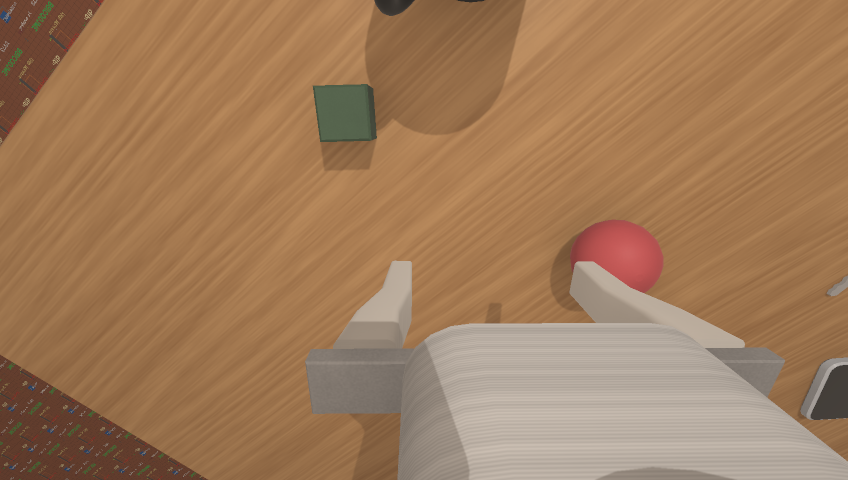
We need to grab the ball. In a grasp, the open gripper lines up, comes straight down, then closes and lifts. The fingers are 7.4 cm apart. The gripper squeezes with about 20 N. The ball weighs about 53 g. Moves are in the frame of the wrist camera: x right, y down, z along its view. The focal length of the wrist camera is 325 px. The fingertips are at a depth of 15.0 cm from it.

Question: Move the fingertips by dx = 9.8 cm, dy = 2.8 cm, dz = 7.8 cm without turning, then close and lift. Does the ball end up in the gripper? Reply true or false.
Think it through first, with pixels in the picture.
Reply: Open fingertips: (556, 304) and (660, 304)
Their height above the table: 3.6 cm
Way in: clear.
The fingers overlap it by 0.8 cm from their tips.
They only catch its edge, so the first finger pushes it aside.
Answer: false

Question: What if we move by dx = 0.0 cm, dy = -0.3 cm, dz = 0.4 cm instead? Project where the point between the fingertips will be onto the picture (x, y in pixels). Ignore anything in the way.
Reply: (491, 270)

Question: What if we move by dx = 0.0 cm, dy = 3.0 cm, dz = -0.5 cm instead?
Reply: (494, 346)

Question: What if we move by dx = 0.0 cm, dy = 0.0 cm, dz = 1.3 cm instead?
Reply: (487, 275)

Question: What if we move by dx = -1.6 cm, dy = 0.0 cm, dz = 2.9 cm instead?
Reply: (451, 272)
